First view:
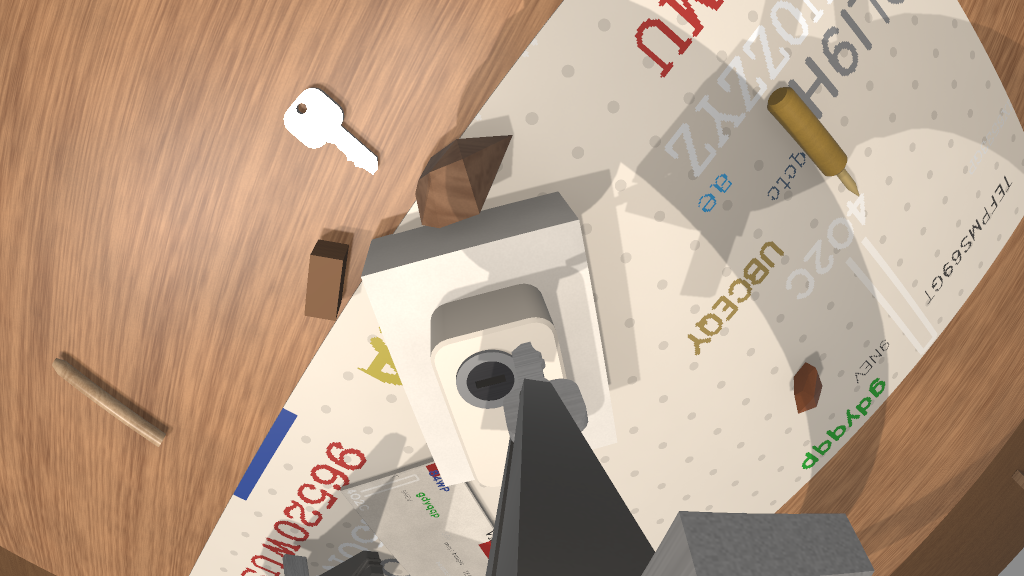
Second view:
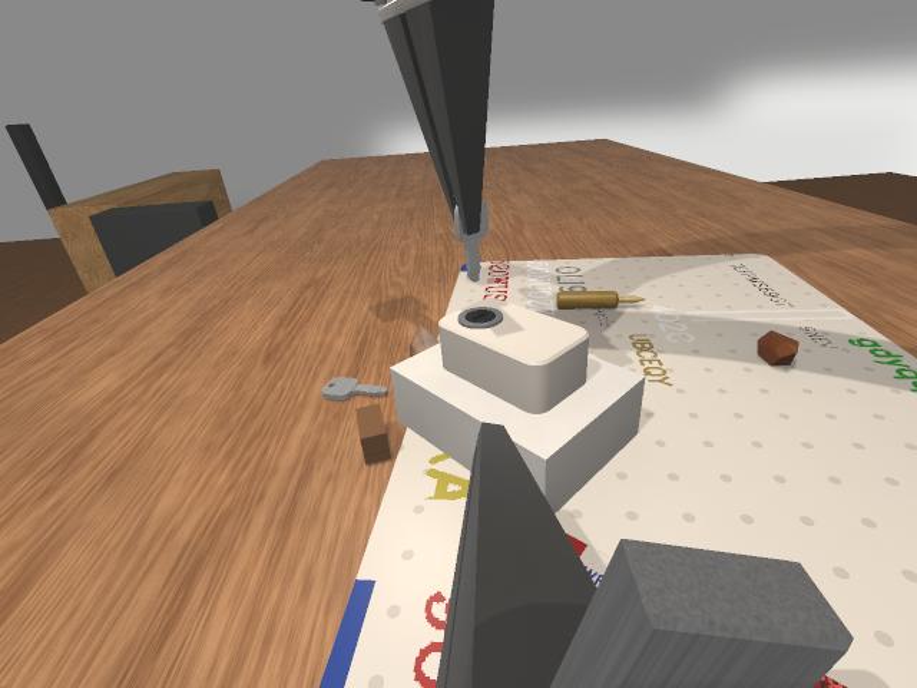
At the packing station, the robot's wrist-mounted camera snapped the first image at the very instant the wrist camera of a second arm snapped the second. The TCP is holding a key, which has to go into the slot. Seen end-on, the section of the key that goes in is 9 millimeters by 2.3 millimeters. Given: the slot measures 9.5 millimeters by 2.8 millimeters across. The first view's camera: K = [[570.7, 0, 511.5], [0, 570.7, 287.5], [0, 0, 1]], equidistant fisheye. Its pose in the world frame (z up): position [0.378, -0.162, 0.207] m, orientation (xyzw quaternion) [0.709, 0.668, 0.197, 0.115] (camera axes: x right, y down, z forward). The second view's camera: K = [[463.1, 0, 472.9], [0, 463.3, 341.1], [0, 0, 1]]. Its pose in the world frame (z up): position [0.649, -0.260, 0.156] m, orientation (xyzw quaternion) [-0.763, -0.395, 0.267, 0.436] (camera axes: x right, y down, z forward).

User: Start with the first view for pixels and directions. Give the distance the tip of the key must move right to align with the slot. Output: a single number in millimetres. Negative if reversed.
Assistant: -12.6
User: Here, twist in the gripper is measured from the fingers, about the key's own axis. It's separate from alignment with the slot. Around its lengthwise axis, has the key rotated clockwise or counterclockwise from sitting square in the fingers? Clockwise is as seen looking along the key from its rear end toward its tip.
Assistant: Counterclockwise
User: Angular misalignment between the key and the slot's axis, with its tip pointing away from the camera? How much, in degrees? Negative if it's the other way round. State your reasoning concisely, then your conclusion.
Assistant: If it were straight, the key would be seen about 32° from end-on
It's seen about 32° from end-on
Its rear end leans 32 - 32 = 0°
Answer: 0
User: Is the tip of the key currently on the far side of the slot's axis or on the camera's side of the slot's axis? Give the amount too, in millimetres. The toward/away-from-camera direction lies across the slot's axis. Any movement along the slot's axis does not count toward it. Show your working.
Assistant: The first view: tip at [526, 346], slot at [490, 381]
The second view: tip at [475, 280], slot at [480, 316]
Let g be the gap along the axis, d the offset away from the first view's camera, and s the offset to the right in the first view
s ≈ 12.6 mm
In the first view it looks -8.2 mm out along the axis: 0.57 g + 0.82 d - 0.05 s = -8.2
In the second view it looks 18.0 mm out along the axis: 0.9 g - 0.33 d + 0.28 s = 18.0
Solving: g = 10.1 mm, d = -16.3 mm
Answer: 16.3 mm to the camera's side
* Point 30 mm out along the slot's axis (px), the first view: [501, 444]
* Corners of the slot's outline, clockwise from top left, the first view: [474, 381], [504, 374], [506, 381], [477, 388]
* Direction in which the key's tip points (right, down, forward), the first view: [-0.12, -0.42, 0.90]
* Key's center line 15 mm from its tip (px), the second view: [473, 252]
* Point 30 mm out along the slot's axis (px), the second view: [476, 255]
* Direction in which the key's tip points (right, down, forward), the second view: [0.07, 0.88, 0.47]
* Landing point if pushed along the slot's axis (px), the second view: [477, 299]
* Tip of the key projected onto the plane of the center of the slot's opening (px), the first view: [521, 328]
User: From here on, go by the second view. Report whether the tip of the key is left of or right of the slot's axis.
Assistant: Left
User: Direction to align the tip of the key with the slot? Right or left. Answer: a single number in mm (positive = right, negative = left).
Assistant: 1.0
